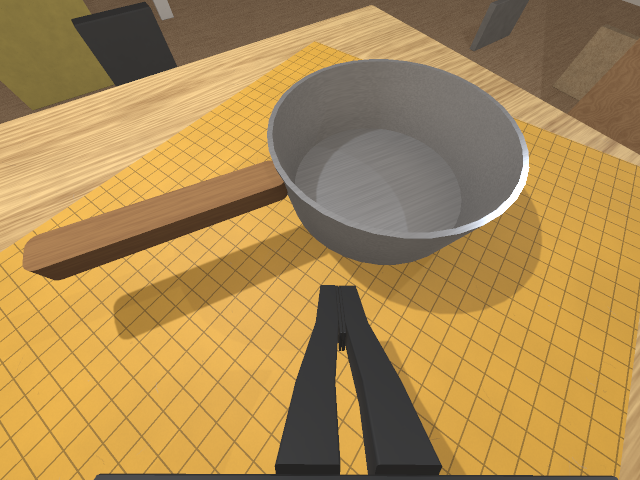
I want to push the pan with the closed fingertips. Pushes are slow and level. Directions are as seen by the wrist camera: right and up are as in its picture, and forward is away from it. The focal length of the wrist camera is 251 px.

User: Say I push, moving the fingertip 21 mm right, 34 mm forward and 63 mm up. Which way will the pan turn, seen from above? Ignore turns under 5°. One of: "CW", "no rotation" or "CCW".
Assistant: no rotation

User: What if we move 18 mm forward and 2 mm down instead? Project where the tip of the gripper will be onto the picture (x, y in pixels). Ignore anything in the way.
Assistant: (335, 290)

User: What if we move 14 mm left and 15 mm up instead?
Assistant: (309, 265)

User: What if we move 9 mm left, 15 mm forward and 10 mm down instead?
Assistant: (320, 304)

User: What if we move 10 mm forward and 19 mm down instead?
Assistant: (336, 323)

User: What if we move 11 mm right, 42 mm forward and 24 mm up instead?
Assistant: (349, 245)

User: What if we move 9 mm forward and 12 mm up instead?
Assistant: (336, 268)

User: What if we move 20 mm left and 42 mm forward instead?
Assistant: (303, 280)
